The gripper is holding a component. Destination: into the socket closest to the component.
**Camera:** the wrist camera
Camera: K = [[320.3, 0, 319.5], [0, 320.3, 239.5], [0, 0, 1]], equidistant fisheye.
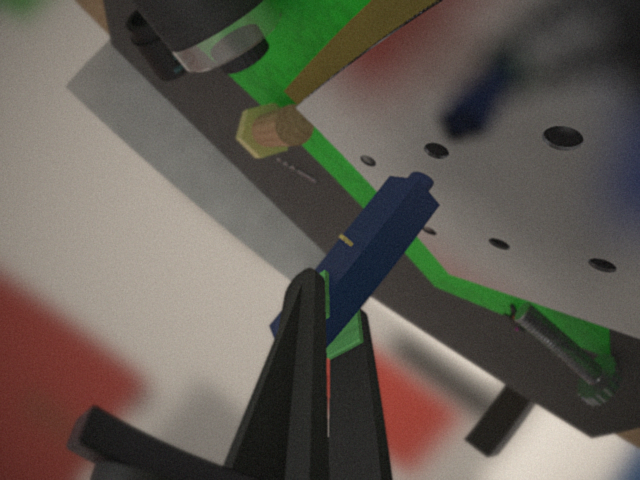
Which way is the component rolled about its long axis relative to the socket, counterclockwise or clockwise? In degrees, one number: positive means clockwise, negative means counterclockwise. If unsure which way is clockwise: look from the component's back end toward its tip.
2.2
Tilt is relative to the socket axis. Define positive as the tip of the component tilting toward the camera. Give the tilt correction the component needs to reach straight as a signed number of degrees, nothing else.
-5.8
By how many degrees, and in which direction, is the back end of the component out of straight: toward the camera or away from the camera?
5.8°, away from the camera
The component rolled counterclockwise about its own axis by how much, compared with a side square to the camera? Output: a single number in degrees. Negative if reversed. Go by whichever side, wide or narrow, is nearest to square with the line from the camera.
-31.2
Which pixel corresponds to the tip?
(422, 178)
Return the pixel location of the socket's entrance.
(436, 151)
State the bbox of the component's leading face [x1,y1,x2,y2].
[411, 171, 434, 185]
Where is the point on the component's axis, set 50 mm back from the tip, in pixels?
(334, 290)
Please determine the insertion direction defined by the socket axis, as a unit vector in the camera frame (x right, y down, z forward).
[0.63, -0.77, 0.13]
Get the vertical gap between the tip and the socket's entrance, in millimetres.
12.2 mm
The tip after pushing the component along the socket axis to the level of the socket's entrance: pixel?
(439, 155)
